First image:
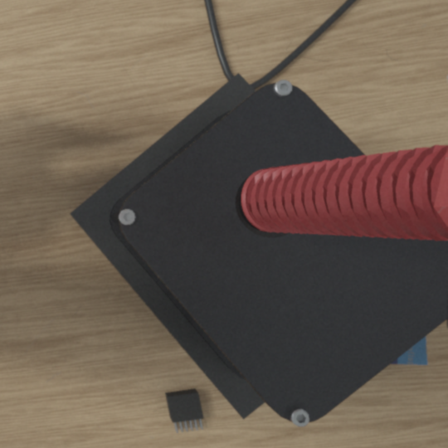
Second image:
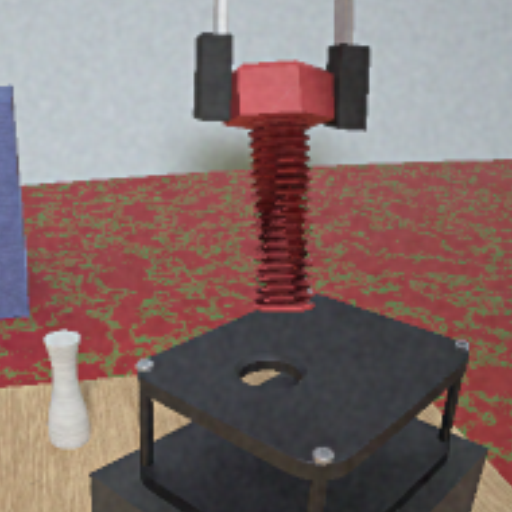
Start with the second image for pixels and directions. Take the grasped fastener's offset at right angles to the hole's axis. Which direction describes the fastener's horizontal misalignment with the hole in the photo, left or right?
Right
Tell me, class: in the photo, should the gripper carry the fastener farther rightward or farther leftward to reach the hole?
It should carry it farther leftward.
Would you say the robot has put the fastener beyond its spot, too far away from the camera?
No
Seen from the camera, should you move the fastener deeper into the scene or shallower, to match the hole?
Deeper
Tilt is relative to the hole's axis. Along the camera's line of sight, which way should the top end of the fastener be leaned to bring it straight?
Toward the camera
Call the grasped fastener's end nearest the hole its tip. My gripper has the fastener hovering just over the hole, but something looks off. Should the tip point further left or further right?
Further left.
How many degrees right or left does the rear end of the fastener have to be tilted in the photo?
3° right.
